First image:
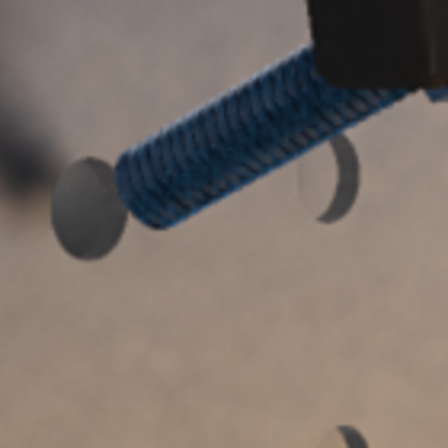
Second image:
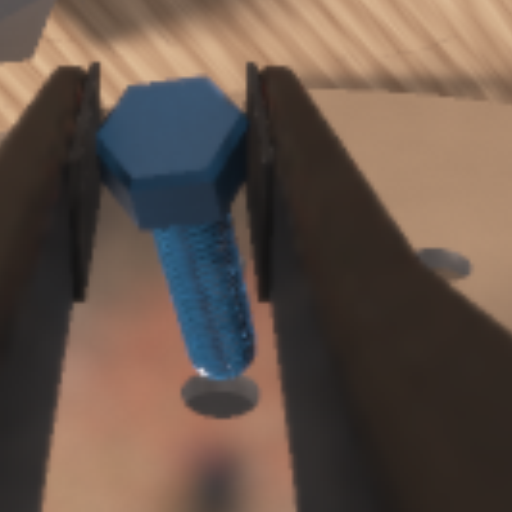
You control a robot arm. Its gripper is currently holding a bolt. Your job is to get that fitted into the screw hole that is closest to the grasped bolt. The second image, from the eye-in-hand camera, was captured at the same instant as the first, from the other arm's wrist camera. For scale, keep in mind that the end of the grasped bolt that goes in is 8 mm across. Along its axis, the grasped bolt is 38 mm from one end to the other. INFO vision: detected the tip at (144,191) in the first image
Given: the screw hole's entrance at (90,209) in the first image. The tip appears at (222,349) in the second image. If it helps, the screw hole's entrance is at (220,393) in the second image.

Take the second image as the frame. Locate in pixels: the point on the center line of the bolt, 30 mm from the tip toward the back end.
(181,181)

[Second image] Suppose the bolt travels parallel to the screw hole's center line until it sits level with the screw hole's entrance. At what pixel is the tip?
(221,403)

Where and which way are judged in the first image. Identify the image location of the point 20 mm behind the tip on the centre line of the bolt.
(317,92)

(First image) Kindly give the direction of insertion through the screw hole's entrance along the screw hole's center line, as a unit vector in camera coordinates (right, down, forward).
[-0.71, -0.07, 0.70]

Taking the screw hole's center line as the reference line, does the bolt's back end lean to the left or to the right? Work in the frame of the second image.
left

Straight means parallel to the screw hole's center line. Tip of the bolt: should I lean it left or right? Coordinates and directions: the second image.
Left.

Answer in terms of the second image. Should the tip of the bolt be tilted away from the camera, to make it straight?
No

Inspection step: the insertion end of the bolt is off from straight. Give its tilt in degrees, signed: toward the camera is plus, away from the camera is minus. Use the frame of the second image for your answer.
-25°

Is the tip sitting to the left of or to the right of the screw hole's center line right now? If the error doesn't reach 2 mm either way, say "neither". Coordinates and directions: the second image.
neither

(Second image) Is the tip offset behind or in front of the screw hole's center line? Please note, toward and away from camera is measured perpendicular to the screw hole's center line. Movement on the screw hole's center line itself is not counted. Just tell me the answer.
in front

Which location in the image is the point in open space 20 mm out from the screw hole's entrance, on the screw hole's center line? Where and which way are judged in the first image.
(251,218)

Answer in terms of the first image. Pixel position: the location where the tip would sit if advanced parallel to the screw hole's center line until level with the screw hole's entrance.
(88,188)
